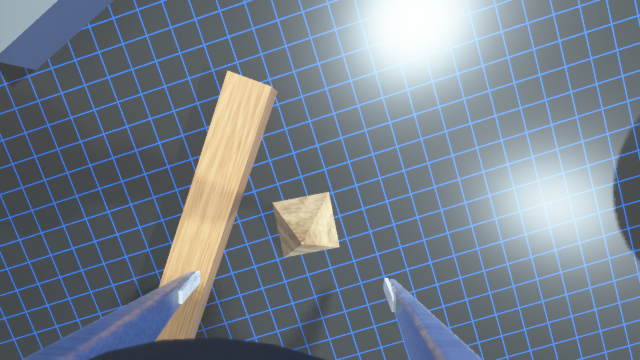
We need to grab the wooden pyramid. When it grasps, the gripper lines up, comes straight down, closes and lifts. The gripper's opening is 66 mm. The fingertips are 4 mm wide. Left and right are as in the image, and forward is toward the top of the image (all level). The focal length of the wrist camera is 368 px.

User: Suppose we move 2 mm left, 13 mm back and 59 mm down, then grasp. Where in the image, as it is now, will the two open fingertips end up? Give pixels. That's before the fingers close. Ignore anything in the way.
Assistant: (235, 256) and (361, 261)

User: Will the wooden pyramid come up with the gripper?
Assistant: No.

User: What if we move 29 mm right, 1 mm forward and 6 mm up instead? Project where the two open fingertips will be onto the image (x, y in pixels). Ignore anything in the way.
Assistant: (278, 281) and (471, 289)

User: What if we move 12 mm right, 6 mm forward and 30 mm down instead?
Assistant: (249, 236) and (399, 242)
